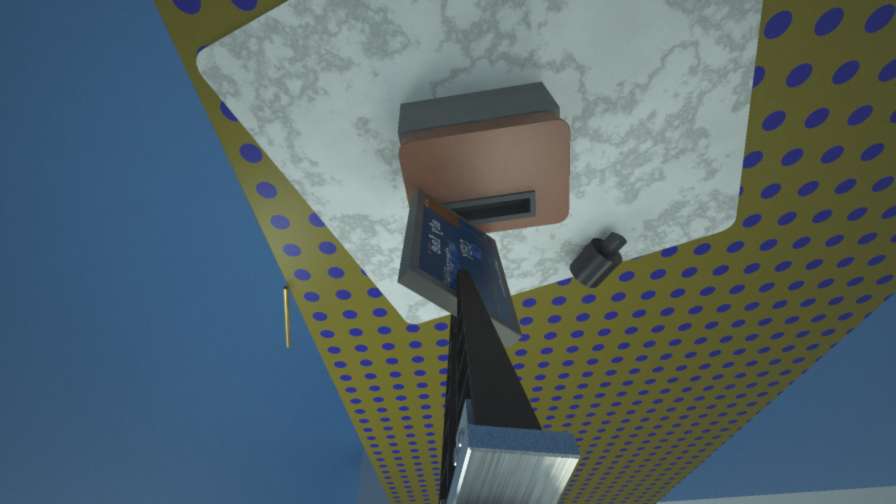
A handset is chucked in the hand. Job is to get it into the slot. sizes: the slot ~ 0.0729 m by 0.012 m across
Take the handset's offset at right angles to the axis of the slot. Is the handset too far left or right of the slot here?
left

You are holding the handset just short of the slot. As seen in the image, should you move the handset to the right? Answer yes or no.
Yes

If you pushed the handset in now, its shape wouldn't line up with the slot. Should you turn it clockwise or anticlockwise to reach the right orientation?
Turn it anticlockwise.

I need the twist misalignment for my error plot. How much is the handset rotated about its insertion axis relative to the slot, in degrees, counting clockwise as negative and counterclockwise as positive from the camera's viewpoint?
-45°

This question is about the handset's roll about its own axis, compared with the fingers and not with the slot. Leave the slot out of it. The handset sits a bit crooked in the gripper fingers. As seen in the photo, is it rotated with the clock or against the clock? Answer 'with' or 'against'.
with
